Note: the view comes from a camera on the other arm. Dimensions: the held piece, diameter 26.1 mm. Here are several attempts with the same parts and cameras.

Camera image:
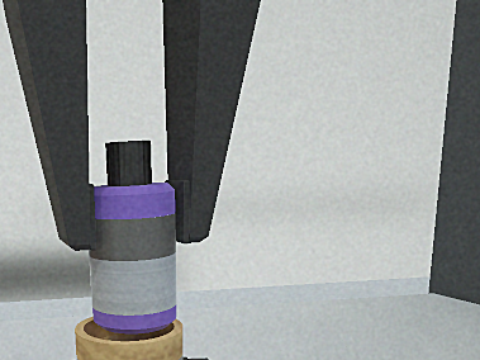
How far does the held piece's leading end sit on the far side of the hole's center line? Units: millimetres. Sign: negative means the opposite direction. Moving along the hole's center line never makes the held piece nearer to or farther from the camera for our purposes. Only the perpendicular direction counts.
2.9
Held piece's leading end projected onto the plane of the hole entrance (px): (135, 323)
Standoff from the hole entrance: 0.3 mm

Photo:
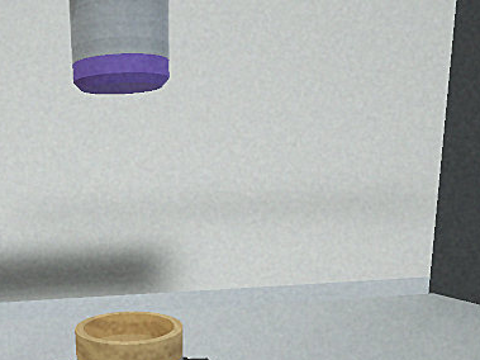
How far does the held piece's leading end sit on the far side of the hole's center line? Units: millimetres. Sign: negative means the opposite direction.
0.0
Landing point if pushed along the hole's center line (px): (128, 326)
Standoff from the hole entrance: 68.1 mm

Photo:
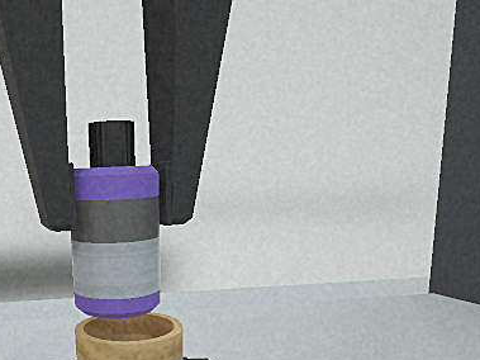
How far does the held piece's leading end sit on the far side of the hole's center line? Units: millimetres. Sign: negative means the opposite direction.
1.0
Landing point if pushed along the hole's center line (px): (118, 325)
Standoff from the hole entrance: 5.6 mm

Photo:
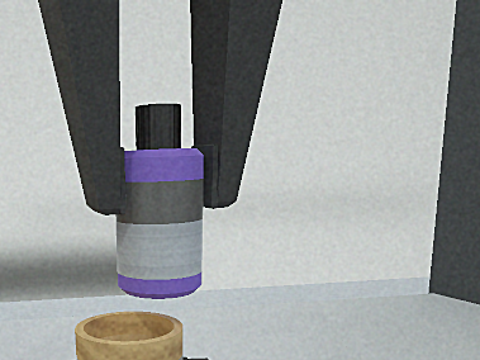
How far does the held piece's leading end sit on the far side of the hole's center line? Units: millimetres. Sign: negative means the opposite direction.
6.2
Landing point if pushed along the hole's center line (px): (159, 319)
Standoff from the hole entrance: 9.9 mm

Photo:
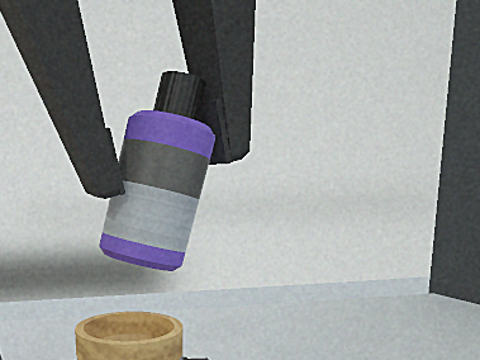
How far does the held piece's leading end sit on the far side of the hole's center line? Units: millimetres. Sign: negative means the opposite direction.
4.3
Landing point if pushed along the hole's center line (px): (140, 321)
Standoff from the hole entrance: 19.2 mm

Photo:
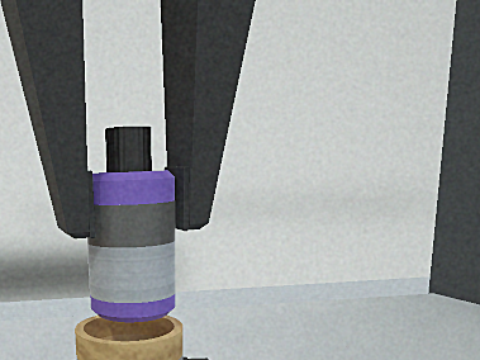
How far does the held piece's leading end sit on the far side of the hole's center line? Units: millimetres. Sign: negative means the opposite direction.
1.9
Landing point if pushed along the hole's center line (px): (133, 324)
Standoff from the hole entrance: 4.0 mm
